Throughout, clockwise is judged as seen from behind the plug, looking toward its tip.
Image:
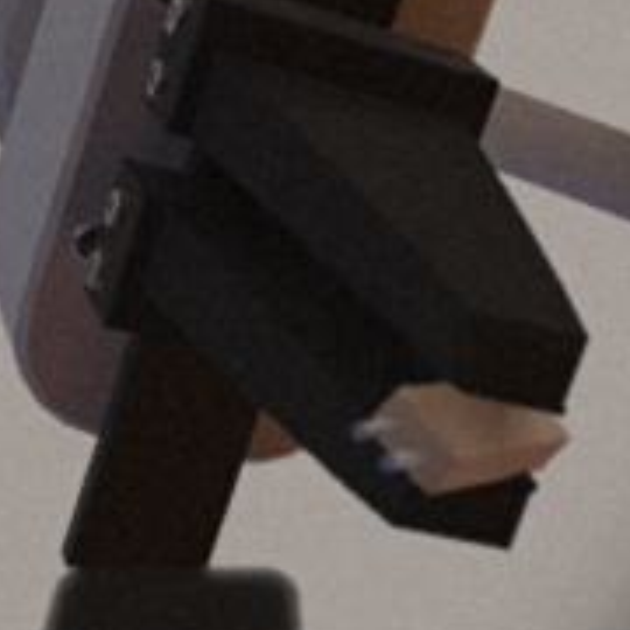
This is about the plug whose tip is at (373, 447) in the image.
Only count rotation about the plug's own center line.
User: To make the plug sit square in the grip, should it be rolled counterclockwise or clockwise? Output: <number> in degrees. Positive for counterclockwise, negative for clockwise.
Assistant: -21
